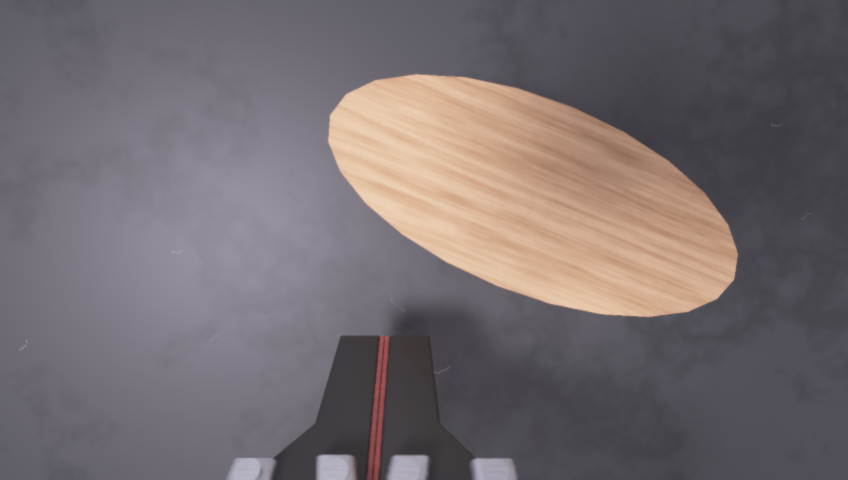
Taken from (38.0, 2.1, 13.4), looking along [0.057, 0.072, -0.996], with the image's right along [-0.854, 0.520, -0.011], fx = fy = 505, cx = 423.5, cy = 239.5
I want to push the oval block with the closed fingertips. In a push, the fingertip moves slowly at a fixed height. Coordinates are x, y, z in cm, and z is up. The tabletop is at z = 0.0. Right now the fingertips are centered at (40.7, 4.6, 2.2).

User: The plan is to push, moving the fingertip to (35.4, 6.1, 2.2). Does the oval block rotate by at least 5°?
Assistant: Yes

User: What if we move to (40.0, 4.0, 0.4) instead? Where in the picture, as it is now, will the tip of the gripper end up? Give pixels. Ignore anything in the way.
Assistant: (401, 293)

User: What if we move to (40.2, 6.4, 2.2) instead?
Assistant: (444, 402)

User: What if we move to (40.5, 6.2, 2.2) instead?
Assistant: (429, 403)

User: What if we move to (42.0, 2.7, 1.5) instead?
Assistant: (302, 301)
